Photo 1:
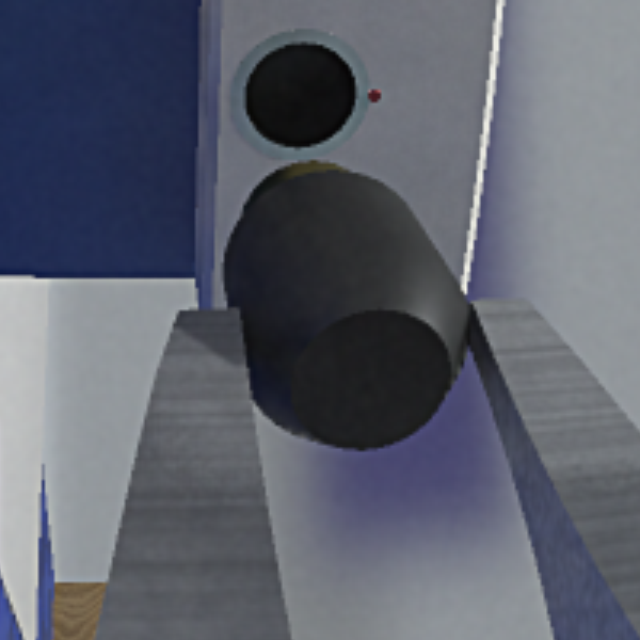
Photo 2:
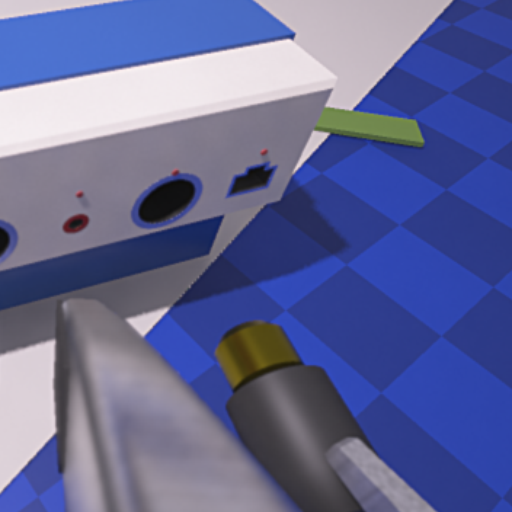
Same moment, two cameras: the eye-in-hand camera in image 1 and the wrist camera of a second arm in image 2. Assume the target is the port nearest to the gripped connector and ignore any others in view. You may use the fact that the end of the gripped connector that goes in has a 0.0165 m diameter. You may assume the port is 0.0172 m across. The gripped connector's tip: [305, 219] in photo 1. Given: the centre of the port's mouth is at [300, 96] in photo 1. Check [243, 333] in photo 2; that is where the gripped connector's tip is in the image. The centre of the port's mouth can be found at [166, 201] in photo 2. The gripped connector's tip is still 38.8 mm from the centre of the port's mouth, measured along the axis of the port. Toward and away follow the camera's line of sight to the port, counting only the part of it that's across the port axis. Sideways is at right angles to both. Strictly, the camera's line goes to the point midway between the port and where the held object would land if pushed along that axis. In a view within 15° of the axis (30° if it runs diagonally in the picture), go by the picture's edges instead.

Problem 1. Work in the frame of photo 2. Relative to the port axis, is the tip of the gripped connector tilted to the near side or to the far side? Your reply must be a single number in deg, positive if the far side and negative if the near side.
3.3

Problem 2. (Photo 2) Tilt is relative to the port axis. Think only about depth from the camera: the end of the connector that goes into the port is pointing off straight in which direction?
Away from the camera

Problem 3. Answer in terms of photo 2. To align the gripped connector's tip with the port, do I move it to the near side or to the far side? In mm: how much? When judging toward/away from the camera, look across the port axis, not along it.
4.4 mm to the near side

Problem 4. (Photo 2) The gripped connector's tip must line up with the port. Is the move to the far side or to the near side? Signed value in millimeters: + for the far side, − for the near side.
-4.4

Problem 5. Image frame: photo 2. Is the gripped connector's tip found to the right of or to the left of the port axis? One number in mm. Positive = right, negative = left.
-2.5

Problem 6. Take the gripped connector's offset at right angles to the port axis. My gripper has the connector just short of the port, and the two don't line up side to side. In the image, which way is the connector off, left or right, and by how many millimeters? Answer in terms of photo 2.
Left, 2.5 mm
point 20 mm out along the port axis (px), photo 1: [322, 151]
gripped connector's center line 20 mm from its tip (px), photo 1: [334, 290]
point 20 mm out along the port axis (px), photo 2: [205, 258]
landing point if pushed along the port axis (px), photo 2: [164, 213]
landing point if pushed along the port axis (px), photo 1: [267, 97]

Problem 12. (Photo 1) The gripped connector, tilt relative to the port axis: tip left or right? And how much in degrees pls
2.3° left

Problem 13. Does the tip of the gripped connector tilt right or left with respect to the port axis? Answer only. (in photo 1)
left

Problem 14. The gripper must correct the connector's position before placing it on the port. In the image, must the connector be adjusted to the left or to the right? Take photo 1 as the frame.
To the right

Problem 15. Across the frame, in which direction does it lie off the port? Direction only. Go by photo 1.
left
